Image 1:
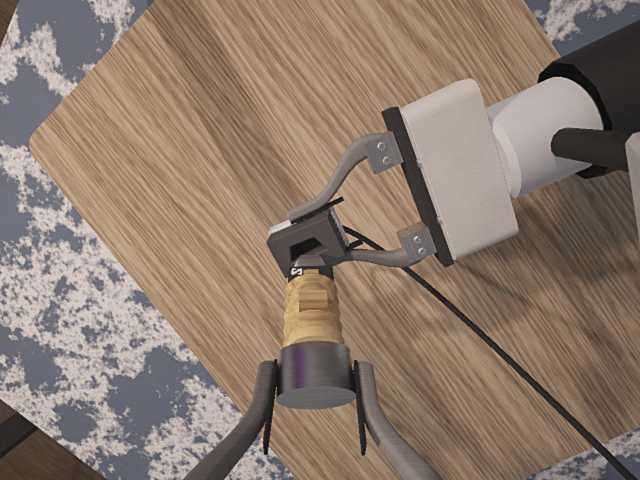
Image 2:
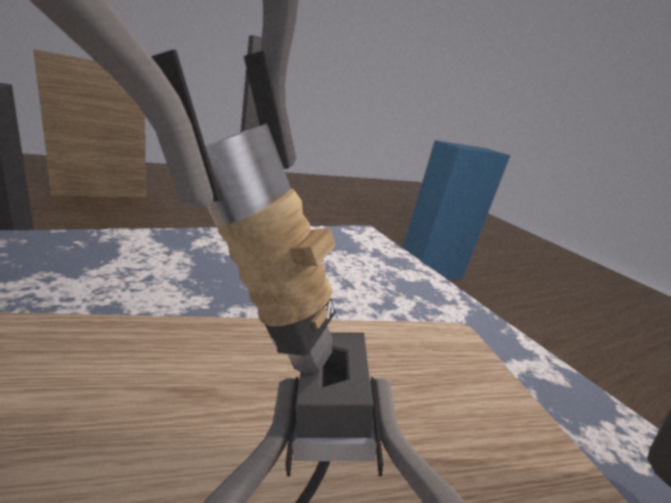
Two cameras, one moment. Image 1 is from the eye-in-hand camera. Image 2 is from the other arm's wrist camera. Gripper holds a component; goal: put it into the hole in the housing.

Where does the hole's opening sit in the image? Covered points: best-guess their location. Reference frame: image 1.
x=305, y=249
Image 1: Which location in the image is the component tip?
x=309, y=258
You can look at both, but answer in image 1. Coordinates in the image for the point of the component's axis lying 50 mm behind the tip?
x=313, y=333
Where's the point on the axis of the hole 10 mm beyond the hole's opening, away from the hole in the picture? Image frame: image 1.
x=303, y=257
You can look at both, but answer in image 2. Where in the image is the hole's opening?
x=334, y=363
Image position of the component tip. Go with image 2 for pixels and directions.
x=320, y=360
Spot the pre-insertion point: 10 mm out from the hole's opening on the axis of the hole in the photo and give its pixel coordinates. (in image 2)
x=334, y=340
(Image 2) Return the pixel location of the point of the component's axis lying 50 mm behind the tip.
x=268, y=234
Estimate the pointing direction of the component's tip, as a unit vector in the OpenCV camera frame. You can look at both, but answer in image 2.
[0.30, 0.87, 0.38]
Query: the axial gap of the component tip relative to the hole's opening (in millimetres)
1.6 mm
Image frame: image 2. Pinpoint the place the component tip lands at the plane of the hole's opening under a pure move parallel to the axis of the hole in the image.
x=320, y=364
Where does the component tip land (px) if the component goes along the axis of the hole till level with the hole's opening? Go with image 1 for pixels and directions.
x=310, y=257
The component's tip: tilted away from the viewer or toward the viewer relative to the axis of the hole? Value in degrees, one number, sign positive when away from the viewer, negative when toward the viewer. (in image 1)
-14
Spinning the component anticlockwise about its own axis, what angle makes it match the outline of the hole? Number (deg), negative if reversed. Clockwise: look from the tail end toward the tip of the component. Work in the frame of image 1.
26
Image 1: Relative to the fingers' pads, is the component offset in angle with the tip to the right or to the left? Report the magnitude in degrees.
left, 3°
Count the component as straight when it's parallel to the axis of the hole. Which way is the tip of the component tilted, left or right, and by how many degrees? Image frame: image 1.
Left, 11 degrees
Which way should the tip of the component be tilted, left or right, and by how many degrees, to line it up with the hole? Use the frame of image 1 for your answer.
Right, 11 degrees
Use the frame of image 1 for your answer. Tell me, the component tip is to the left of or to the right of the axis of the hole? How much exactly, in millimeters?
right, 3.4 mm
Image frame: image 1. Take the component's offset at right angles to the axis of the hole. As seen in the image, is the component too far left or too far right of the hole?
Too far right
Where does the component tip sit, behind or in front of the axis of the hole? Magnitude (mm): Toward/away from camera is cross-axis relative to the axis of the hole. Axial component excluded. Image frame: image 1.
behind, 3.9 mm
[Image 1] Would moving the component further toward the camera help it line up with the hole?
Yes
